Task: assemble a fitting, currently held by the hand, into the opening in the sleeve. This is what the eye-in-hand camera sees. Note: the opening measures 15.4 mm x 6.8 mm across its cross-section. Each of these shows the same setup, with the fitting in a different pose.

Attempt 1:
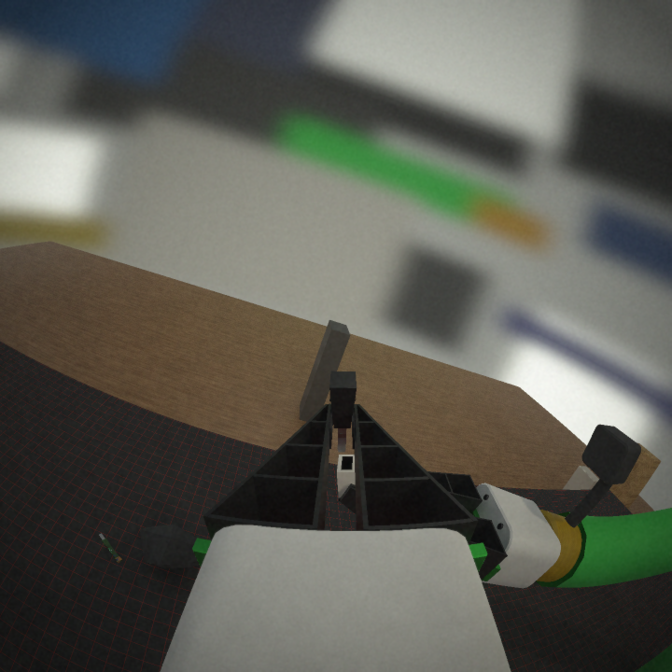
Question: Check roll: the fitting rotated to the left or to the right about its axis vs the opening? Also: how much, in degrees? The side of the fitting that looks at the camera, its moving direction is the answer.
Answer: Right, 3 degrees

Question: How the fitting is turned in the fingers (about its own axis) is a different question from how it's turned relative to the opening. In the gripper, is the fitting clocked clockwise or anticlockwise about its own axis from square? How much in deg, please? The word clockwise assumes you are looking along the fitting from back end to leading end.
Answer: 0 degrees

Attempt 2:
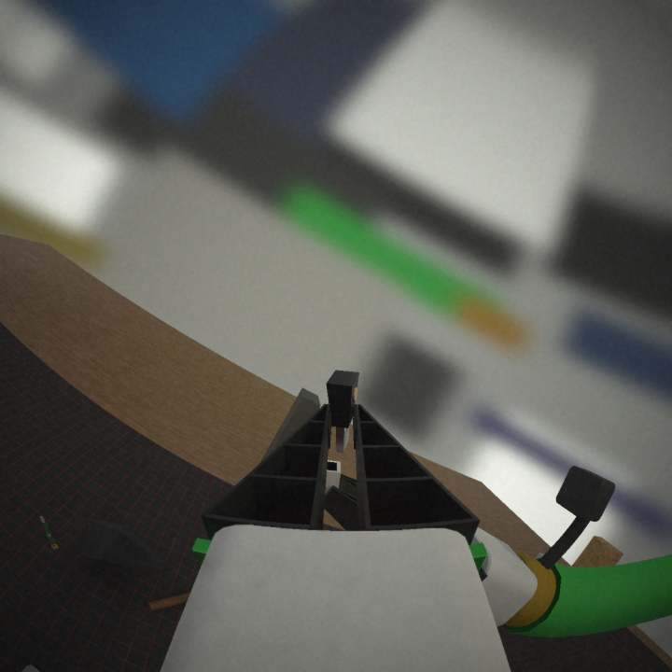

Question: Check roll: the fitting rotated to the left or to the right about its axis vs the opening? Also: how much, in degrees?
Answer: Left, 13 degrees

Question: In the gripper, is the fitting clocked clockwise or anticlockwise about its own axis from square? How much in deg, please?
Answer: Clockwise, 13 degrees

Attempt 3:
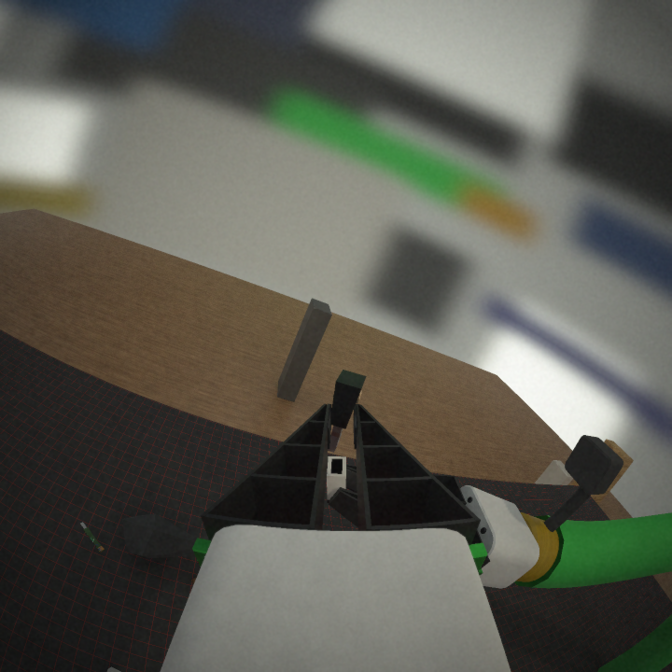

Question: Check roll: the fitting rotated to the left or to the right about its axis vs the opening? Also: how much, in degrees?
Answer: Left, 11 degrees

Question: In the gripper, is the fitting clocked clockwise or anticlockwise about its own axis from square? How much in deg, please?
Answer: Clockwise, 11 degrees

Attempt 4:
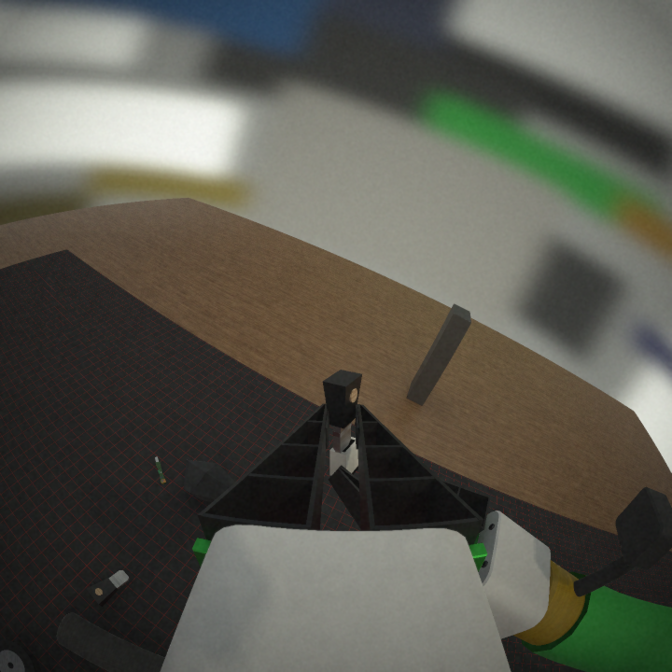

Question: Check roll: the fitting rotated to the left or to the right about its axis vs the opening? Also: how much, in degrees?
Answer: Left, 1 degree

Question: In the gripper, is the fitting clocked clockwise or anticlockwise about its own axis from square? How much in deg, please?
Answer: Clockwise, 28 degrees

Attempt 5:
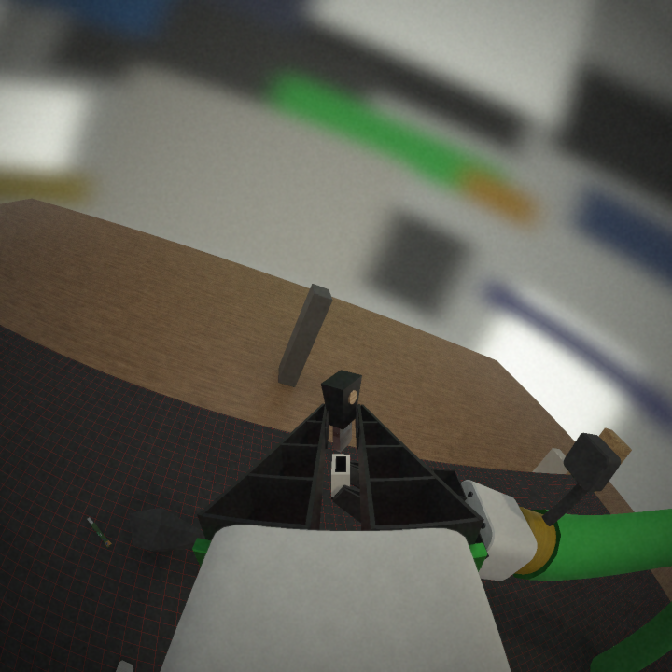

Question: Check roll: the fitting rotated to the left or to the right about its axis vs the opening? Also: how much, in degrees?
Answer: Left, 31 degrees

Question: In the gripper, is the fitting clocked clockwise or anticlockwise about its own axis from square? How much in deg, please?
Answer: Clockwise, 31 degrees

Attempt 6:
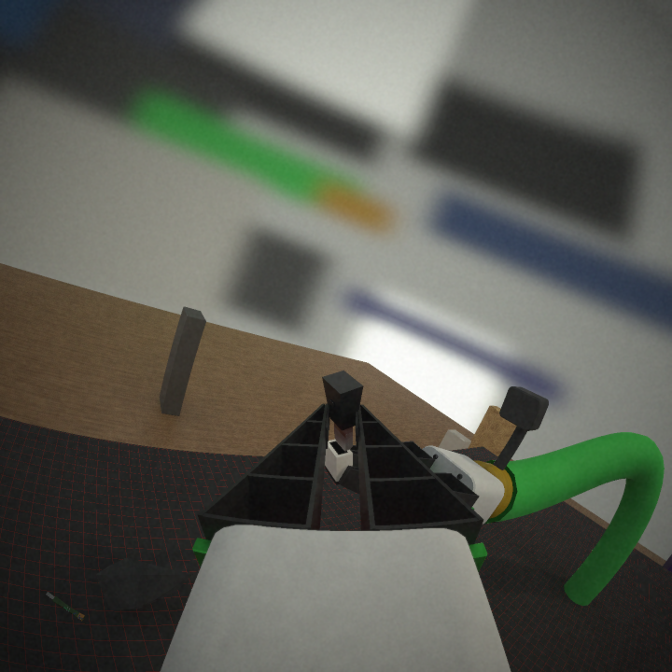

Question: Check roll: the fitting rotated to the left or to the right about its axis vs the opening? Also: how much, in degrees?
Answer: Right, 7 degrees

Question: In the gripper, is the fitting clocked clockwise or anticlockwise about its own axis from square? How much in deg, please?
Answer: Anticlockwise, 32 degrees

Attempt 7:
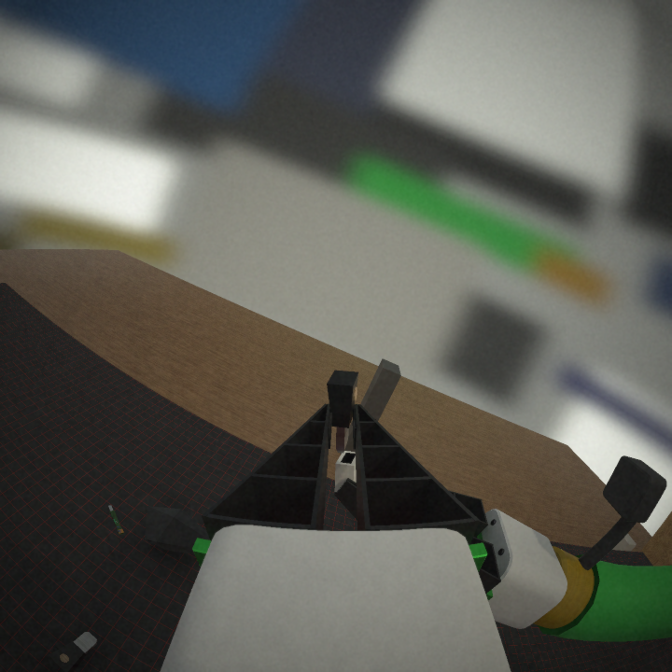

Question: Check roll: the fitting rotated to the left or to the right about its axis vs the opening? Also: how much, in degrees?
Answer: Right, 3 degrees

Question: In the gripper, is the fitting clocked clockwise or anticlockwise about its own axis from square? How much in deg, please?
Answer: Clockwise, 10 degrees
